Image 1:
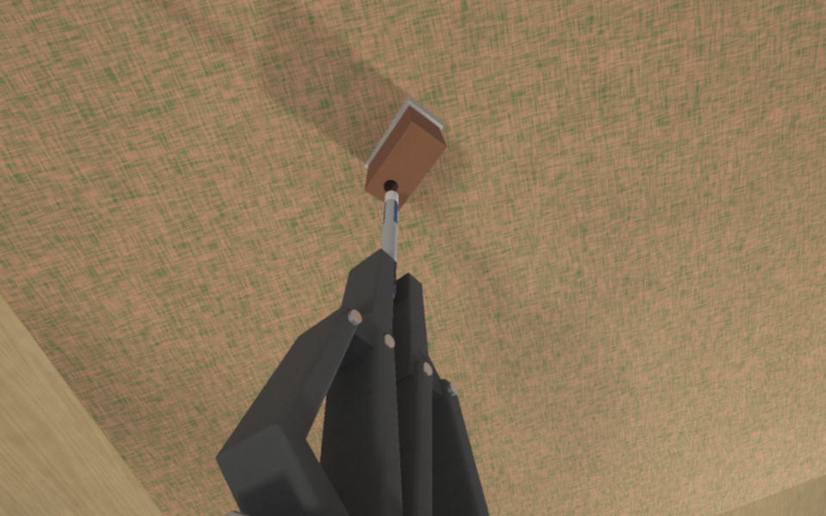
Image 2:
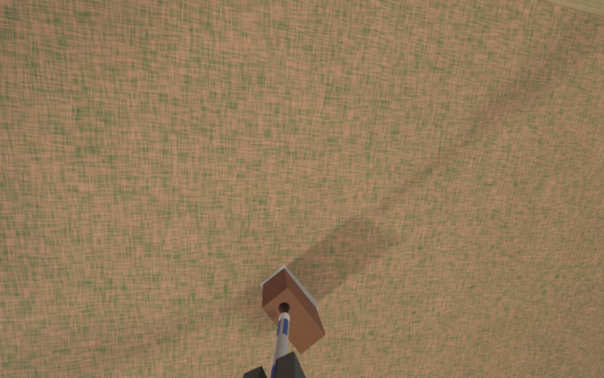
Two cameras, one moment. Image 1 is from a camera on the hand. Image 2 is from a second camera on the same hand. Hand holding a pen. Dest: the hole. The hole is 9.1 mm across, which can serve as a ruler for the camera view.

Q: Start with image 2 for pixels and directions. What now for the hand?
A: Swing the pen's back end 5.7 deg right and 4.2 deg farther from the camera, pivoting on its leading end. Shift the pen 1 mm right. Then slide it straight in.
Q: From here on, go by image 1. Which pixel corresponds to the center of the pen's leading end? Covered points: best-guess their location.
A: [391, 195]
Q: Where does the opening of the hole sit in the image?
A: [390, 186]
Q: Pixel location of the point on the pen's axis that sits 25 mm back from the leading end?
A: [390, 218]
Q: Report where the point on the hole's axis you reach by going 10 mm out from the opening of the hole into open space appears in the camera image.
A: [390, 193]
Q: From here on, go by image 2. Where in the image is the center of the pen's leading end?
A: [284, 317]
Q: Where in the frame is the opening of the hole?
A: [284, 308]
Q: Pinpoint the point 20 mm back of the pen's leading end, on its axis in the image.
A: [283, 330]
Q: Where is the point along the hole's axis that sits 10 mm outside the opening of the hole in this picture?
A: [284, 314]
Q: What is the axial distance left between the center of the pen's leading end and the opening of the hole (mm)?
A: 13
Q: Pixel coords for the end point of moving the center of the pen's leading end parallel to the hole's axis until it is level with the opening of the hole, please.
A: [283, 308]
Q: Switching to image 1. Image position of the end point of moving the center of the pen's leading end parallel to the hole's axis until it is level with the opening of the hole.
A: [391, 187]
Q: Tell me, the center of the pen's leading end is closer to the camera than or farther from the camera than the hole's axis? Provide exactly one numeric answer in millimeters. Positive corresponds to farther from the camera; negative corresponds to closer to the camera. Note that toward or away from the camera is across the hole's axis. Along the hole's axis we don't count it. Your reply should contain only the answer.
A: 0
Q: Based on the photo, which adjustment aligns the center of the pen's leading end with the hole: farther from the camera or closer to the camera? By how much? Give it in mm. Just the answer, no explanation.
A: 0 mm
